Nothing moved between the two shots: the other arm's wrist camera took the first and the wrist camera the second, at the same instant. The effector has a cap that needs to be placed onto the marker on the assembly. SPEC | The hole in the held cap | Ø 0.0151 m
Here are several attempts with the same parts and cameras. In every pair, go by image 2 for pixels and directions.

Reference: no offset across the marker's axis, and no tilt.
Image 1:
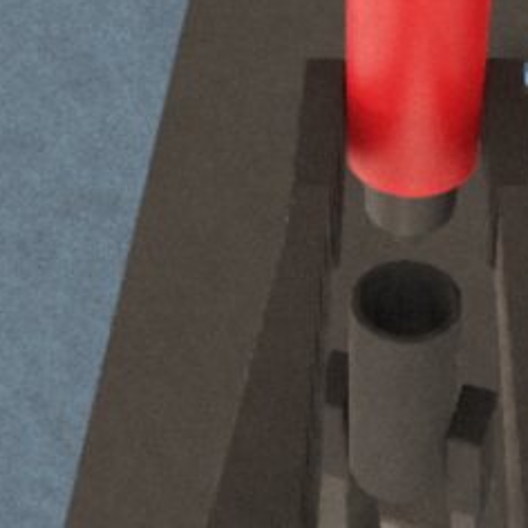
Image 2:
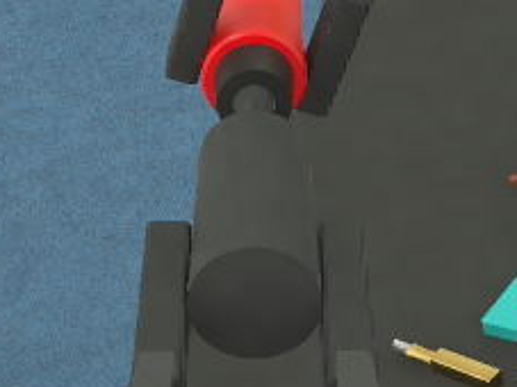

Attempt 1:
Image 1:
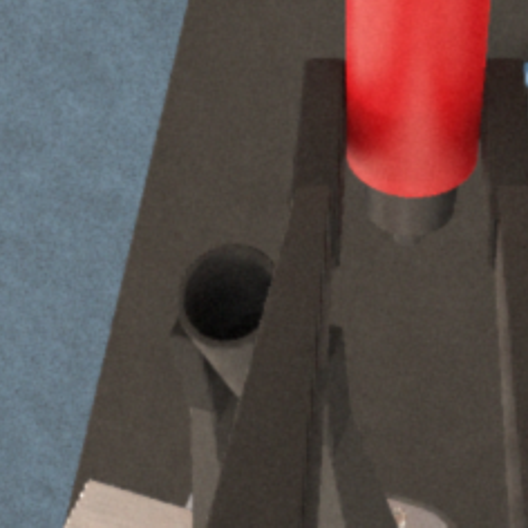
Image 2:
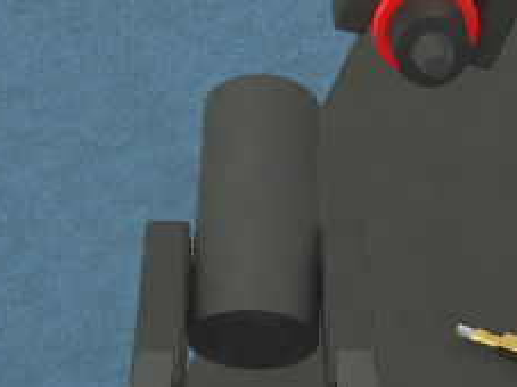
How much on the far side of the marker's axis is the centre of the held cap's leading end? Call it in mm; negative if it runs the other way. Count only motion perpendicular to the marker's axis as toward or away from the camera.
-7.7

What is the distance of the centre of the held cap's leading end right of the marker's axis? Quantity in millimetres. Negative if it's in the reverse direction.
-28.6

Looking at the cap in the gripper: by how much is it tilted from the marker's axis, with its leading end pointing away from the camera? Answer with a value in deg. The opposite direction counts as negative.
-26

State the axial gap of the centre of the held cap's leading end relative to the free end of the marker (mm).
20.1 mm
